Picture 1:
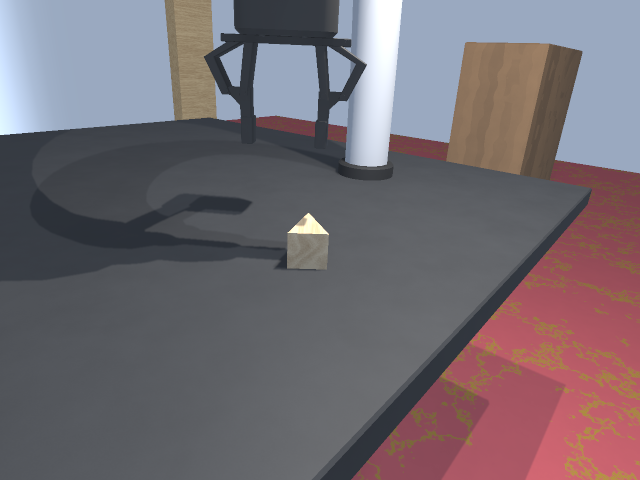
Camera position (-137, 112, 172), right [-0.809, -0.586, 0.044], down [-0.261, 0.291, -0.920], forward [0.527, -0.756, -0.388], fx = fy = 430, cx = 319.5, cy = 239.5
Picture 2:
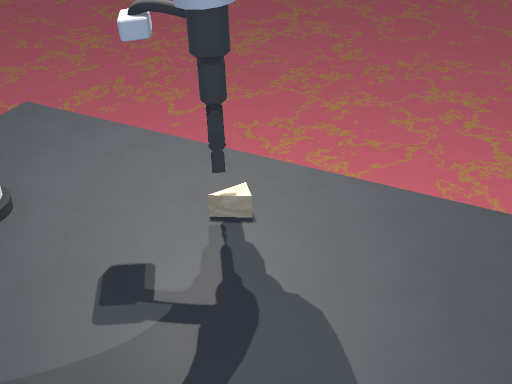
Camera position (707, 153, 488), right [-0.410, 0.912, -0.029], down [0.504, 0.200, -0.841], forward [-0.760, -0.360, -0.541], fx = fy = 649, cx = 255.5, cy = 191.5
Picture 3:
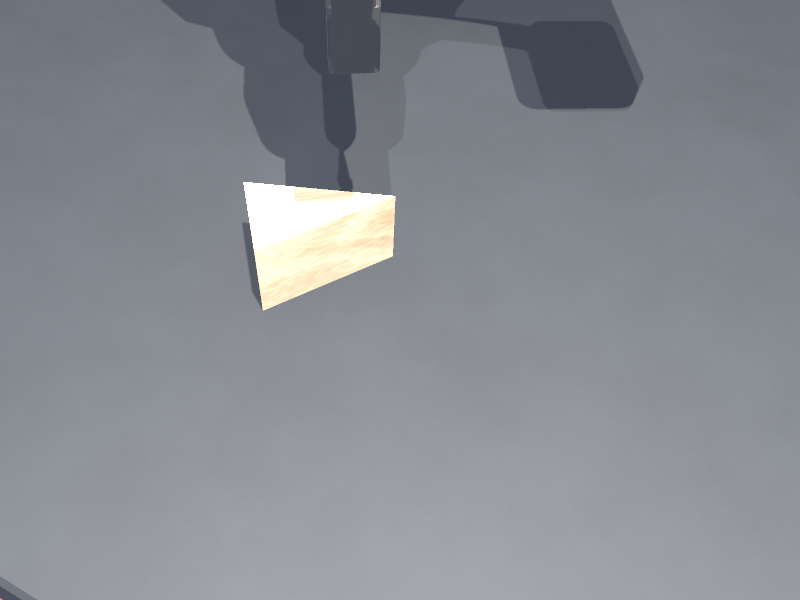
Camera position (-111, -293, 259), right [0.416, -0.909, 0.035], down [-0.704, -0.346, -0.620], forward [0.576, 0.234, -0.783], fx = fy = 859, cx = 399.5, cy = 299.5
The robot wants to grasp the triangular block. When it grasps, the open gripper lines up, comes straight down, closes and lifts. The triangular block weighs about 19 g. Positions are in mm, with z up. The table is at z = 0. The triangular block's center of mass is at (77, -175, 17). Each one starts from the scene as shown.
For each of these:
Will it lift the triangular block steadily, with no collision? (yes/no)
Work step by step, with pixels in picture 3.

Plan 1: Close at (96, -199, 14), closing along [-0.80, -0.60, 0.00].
Open fingertips: (365, 184) and (392, 285)
Their height above the table: 14 mm
Way in: clear.
The fingers overlap it by 20 mm from their tips.
Width at the pads: 7 mm
Once gripped, the pads press on it about 20° from head-on.
Weight: about 19 g
Center of mass: (301, 240), 30 mm horizontally from the middle of where it's gripped
The pads can hold that.
Answer: yes

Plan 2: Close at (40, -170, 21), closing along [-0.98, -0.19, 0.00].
Open fingertips: (207, 358) and (262, 242)
Their height above the table: 21 mm
Way in: a finger hits the triangular block at (276, 221).
Answer: no
